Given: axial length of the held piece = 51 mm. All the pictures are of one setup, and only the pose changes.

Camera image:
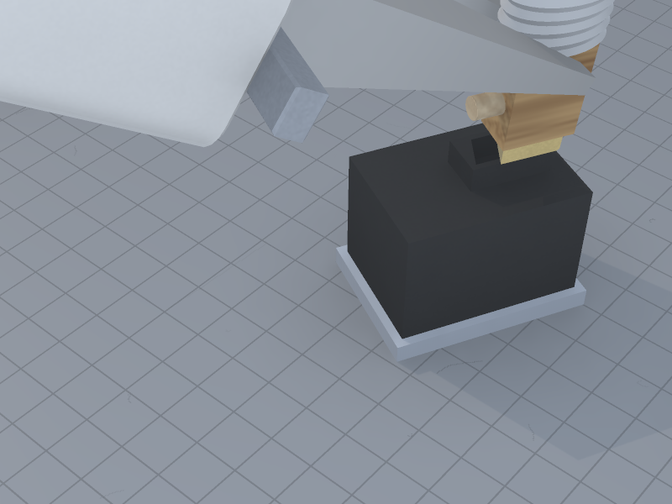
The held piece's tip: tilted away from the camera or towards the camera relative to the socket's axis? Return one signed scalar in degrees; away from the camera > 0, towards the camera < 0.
5

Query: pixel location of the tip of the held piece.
(522, 147)

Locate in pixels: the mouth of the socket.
(501, 144)

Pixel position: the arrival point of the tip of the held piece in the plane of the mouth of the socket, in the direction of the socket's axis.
(521, 156)

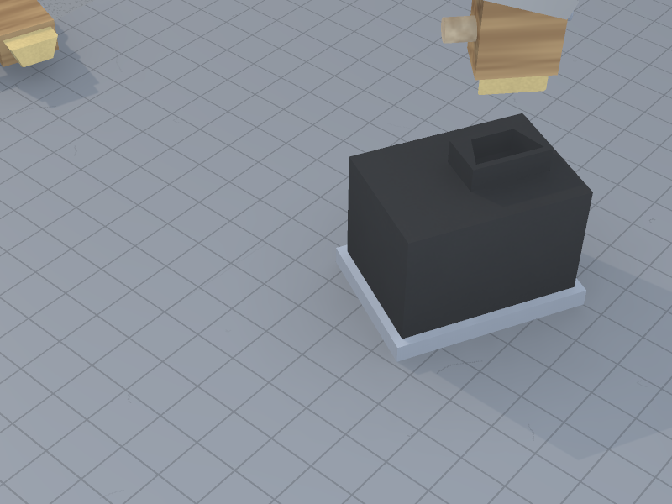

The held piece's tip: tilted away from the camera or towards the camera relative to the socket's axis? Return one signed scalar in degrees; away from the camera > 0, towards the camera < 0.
7

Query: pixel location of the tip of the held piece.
(508, 82)

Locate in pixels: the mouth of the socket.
(501, 144)

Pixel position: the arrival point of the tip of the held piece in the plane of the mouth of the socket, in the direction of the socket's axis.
(500, 145)

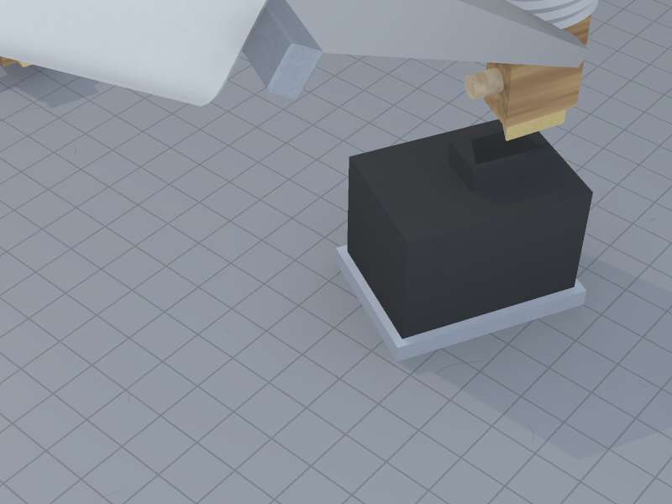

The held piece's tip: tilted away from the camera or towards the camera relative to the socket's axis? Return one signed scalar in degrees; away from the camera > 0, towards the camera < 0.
6

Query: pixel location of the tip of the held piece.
(527, 123)

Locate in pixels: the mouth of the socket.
(501, 144)

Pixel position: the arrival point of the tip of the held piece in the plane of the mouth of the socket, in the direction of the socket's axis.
(525, 140)

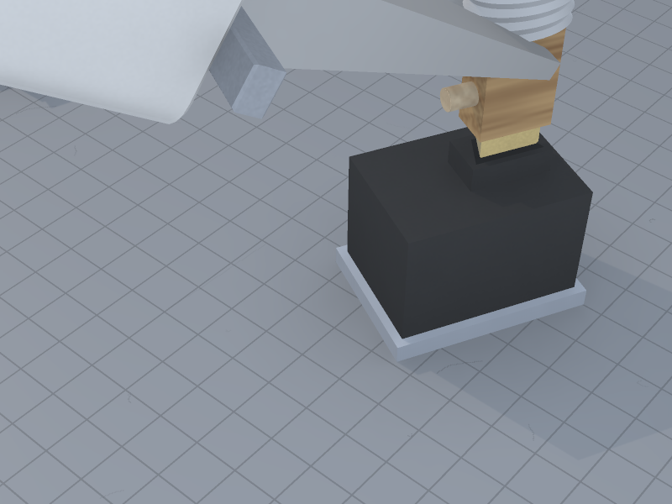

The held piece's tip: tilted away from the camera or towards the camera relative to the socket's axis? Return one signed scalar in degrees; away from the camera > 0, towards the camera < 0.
0

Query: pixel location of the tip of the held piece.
(501, 142)

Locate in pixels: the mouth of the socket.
(501, 144)

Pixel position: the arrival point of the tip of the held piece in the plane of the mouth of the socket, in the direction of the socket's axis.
(501, 144)

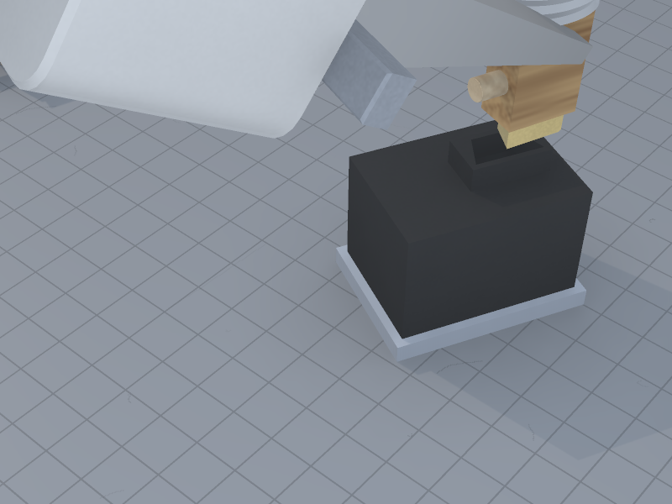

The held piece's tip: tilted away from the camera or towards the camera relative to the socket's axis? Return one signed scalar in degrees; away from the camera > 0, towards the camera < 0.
-2

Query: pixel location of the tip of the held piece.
(524, 132)

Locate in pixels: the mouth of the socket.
(501, 144)

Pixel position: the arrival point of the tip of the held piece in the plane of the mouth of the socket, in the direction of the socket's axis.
(520, 156)

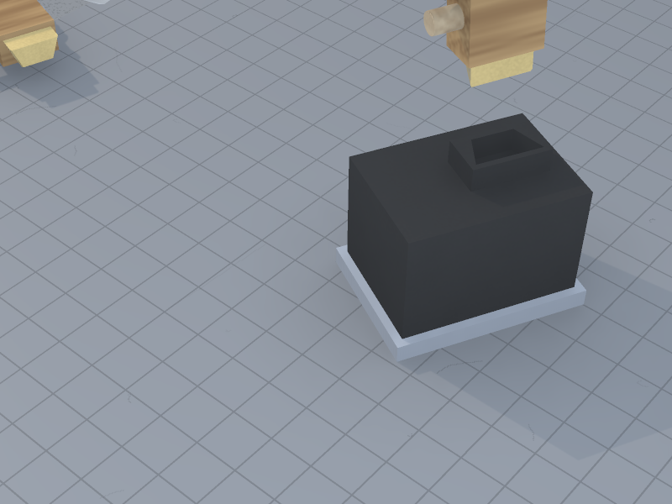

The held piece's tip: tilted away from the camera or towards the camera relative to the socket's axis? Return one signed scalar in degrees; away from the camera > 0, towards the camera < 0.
-2

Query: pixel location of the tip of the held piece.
(493, 71)

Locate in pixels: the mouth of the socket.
(501, 144)

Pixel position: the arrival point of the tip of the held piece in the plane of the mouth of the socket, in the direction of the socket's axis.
(485, 148)
